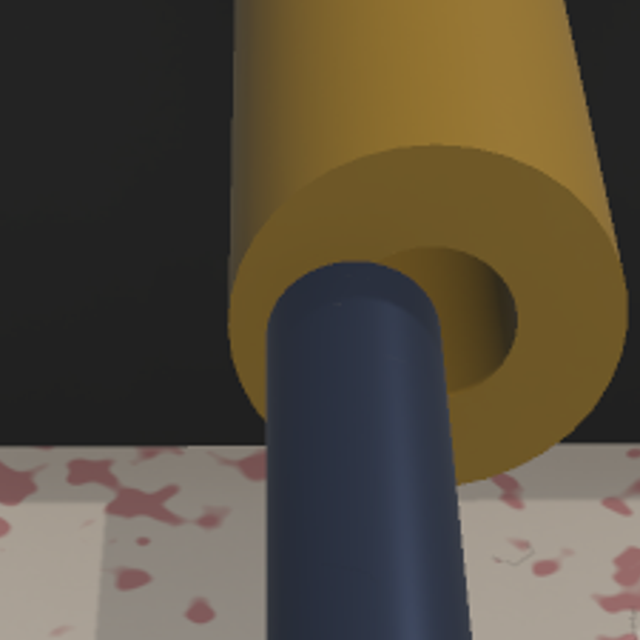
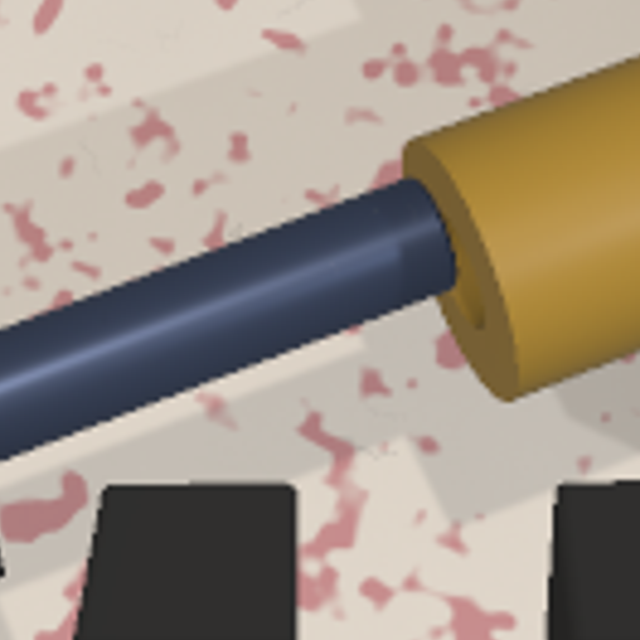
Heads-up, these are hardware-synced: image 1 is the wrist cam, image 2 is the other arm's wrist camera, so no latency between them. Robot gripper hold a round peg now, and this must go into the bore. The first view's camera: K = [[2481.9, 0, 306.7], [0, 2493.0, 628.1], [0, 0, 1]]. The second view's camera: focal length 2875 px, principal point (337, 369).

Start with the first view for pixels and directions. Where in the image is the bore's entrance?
(428, 325)
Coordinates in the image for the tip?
(353, 332)
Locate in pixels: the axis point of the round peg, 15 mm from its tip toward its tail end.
(361, 488)
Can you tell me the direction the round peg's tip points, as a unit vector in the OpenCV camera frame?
[-0.01, -0.63, 0.78]
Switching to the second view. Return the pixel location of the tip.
(434, 231)
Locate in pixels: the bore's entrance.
(458, 271)
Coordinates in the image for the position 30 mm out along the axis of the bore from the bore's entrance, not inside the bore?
(111, 403)
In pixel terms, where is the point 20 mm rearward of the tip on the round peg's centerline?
(206, 317)
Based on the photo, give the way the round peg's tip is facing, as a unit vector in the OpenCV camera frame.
[0.92, -0.35, 0.18]
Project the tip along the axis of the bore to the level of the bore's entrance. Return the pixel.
(436, 231)
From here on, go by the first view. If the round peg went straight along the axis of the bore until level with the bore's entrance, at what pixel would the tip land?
(353, 331)
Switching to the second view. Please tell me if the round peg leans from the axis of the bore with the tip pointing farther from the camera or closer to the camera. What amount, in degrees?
0.2° closer
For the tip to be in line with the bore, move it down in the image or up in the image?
Down
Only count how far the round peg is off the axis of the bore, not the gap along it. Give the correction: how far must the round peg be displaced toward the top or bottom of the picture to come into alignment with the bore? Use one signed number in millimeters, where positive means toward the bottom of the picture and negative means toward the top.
+3.7 mm
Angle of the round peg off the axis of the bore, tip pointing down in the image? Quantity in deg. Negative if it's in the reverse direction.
-0.1
